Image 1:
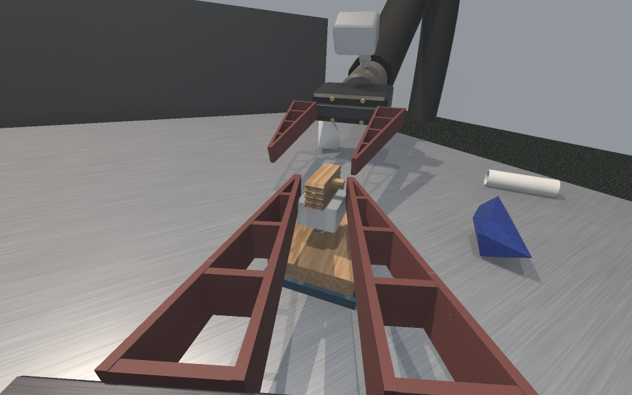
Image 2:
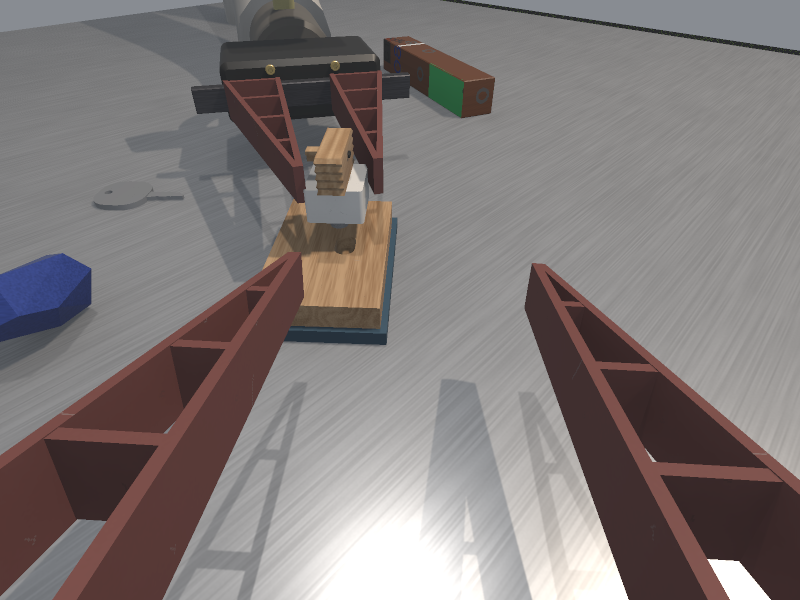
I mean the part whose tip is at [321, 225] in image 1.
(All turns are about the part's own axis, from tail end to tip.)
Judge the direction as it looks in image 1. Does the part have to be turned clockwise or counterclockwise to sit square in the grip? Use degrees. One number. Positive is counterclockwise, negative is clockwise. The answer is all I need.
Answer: 18
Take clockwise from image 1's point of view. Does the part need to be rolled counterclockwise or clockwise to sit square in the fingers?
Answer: Counterclockwise
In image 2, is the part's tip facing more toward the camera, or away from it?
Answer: Away
